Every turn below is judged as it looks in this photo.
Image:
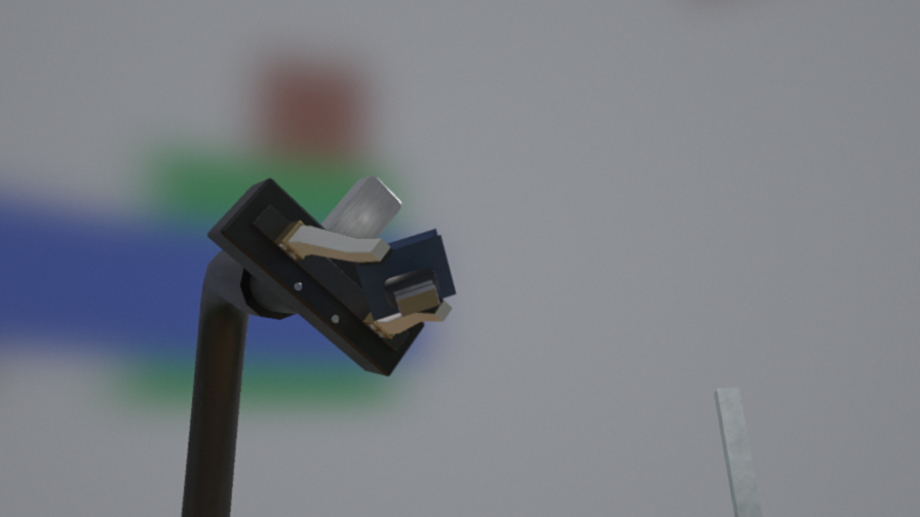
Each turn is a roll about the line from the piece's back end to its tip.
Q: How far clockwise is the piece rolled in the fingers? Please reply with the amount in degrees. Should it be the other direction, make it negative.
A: +27
